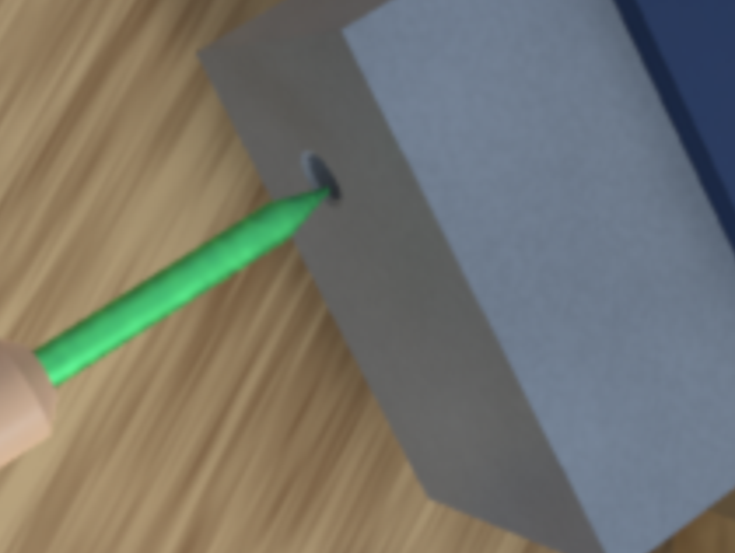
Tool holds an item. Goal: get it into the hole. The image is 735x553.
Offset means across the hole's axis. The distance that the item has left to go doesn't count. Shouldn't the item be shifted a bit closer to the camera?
No
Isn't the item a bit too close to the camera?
Yes
